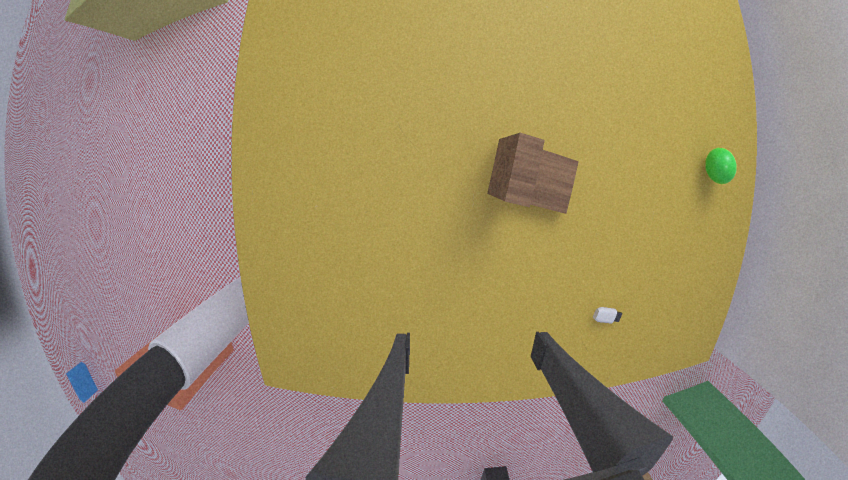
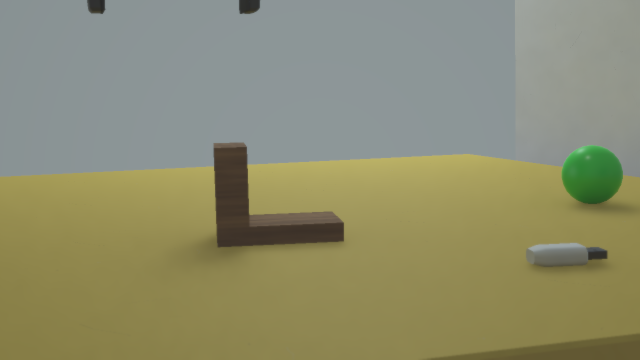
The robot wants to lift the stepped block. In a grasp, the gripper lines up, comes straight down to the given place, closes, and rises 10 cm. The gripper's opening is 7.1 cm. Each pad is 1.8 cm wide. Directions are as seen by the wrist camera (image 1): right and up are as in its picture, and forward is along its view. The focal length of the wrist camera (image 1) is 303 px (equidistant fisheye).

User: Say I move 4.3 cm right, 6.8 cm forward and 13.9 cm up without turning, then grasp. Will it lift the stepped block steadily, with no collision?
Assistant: Yes.

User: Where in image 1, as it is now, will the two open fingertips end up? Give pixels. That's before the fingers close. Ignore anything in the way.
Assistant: [468, 137] and [550, 145]
